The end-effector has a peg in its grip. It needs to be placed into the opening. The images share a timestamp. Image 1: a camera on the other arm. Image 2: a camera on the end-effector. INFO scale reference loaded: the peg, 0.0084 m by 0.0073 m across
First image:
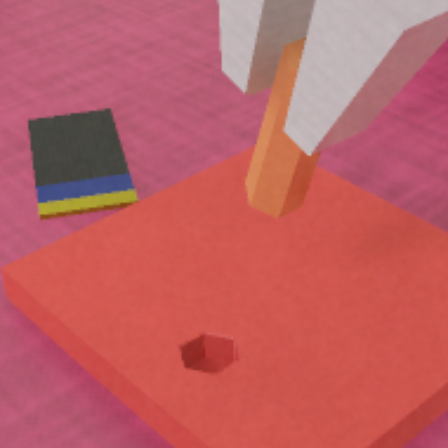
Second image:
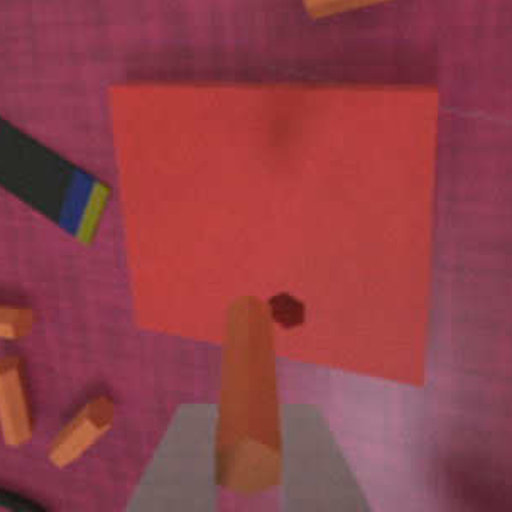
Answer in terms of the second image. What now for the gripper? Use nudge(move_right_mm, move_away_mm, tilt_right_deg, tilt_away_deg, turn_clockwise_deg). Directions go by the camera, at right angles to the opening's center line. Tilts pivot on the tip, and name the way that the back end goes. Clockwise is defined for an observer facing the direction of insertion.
nudge(5.9, 12.1, -17, 6, -3)
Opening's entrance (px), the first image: [209, 352]
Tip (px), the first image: [273, 195]
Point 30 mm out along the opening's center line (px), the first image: [200, 170]
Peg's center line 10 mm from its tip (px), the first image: [289, 143]
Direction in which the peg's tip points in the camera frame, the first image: [-0.18, 0.70, 0.69]
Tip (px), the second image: [248, 316]
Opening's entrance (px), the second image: [286, 311]
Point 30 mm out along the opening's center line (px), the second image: [237, 442]
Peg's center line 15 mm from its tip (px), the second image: [248, 395]
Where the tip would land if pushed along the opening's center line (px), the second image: [279, 252]
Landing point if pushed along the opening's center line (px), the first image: [273, 306]

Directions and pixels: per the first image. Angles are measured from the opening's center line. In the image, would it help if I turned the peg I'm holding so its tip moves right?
Yes

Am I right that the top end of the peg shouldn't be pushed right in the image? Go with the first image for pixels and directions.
Yes
